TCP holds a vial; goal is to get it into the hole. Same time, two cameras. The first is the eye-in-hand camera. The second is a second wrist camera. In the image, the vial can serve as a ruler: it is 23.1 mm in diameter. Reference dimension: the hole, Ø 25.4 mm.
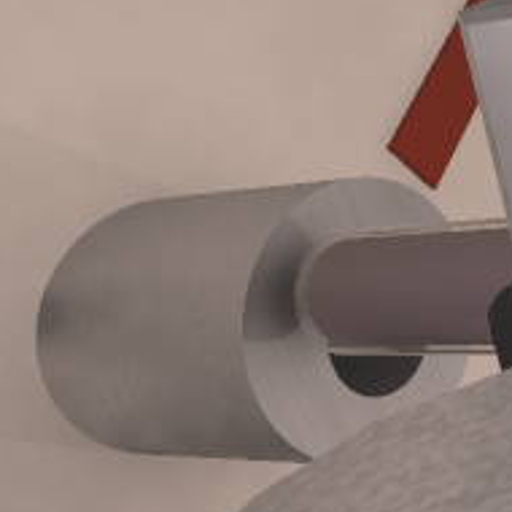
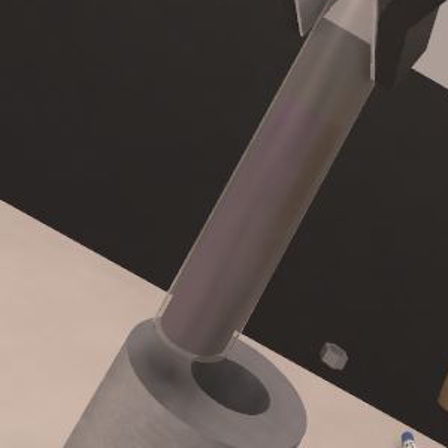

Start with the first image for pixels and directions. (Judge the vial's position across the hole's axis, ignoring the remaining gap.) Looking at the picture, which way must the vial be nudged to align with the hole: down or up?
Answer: Down
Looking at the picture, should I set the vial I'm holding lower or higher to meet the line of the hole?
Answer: lower
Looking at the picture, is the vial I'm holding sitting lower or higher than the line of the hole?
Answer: higher
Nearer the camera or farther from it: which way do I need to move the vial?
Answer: Farther from it.
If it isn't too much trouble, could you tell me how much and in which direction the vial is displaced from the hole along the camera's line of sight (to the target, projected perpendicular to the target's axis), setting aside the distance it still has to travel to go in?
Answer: 15 mm toward the camera
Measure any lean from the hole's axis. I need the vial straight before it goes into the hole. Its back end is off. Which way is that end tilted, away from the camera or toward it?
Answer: Toward the camera.
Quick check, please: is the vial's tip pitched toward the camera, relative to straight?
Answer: No
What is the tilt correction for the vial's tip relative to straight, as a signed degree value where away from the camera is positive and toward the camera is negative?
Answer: -2°
